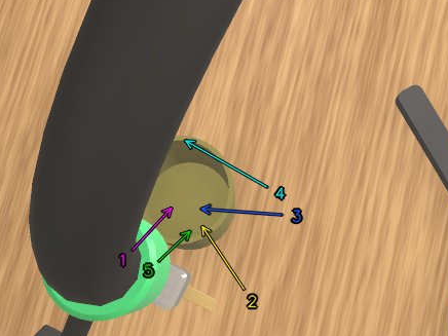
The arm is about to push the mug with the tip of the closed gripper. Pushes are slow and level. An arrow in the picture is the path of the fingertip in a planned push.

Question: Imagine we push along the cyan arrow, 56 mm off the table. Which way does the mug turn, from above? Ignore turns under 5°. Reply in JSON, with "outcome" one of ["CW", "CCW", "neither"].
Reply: {"outcome": "CCW"}
